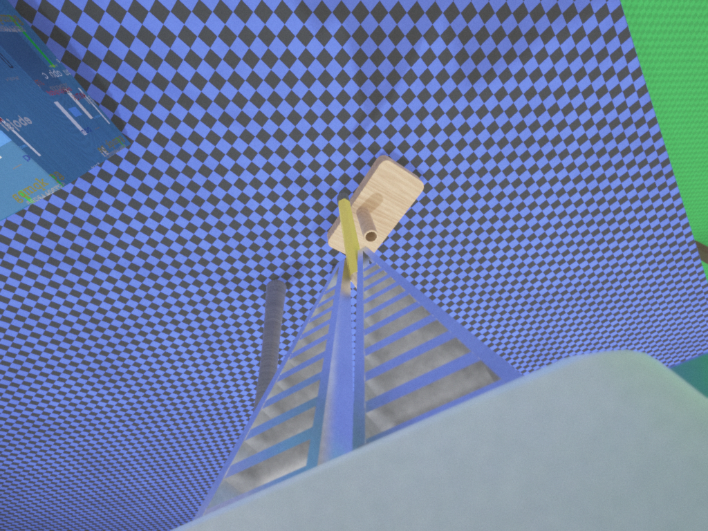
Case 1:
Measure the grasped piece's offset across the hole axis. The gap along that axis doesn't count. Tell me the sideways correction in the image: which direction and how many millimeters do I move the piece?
Right, 10.8 mm
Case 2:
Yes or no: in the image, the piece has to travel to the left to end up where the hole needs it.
No
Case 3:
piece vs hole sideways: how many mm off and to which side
10.8 mm, left
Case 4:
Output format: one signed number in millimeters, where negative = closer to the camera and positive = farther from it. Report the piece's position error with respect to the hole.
-40.0
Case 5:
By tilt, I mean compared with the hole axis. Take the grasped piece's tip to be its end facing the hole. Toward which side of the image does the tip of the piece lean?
Right
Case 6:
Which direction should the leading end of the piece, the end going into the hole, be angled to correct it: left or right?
left
